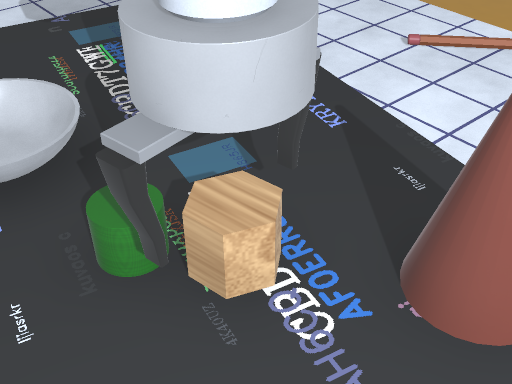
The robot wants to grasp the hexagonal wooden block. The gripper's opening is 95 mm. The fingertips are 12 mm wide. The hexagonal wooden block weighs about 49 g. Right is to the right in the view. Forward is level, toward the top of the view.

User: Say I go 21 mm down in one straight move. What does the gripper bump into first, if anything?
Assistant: Nothing
